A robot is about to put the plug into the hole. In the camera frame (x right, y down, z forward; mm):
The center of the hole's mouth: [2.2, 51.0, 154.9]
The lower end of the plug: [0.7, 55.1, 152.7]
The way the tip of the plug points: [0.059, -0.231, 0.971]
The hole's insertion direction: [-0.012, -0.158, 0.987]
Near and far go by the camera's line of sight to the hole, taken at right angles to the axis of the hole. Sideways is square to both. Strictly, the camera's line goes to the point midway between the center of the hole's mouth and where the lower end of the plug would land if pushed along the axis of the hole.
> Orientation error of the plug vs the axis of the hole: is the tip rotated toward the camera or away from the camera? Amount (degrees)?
toward, 4.1°
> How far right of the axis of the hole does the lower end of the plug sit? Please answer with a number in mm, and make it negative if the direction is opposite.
-2
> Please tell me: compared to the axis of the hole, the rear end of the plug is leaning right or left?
left
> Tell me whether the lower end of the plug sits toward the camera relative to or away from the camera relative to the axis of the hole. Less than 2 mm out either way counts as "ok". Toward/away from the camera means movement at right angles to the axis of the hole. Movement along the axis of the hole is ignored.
away
